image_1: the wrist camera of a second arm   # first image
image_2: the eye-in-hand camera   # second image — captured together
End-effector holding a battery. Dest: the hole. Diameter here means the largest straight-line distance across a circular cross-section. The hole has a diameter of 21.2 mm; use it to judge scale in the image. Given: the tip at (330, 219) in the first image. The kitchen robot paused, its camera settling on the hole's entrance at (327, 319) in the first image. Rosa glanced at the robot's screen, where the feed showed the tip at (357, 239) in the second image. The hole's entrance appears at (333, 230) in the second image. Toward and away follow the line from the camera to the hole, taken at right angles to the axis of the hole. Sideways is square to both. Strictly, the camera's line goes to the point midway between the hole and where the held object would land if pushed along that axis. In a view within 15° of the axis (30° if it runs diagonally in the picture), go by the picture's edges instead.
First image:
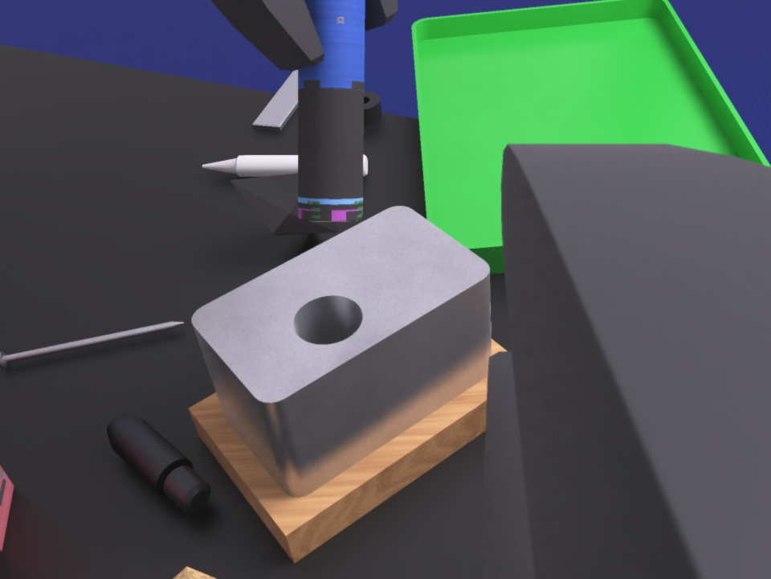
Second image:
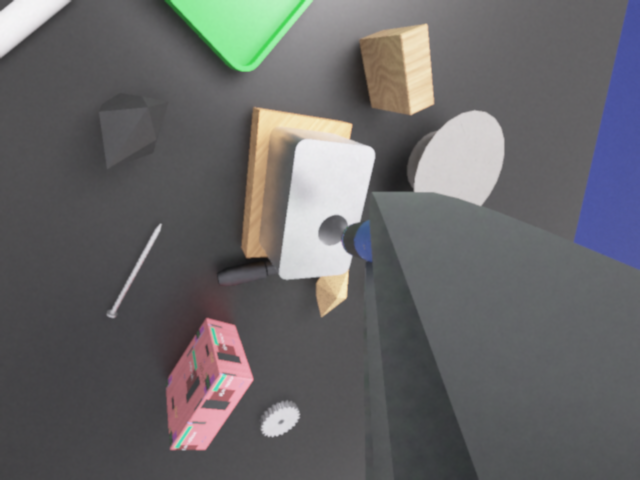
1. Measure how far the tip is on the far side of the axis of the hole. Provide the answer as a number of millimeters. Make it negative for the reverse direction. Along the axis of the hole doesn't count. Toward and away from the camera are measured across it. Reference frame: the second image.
-7.6
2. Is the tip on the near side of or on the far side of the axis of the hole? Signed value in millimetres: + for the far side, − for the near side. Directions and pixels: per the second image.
-7.6
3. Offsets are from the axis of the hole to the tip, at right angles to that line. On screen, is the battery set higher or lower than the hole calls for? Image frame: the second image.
higher
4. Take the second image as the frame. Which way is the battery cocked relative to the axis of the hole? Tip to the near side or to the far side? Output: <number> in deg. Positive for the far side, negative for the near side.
32
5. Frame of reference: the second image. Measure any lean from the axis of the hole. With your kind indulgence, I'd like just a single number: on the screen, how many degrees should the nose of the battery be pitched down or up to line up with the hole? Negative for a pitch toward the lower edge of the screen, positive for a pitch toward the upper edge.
+6°
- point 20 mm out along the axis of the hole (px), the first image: (317, 269)
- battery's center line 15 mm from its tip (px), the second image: (364, 240)
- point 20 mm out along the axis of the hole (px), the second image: (349, 244)
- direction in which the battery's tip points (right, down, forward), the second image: [-0.11, -0.01, 0.99]
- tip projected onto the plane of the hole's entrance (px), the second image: (331, 217)
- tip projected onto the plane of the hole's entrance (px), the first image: (345, 300)
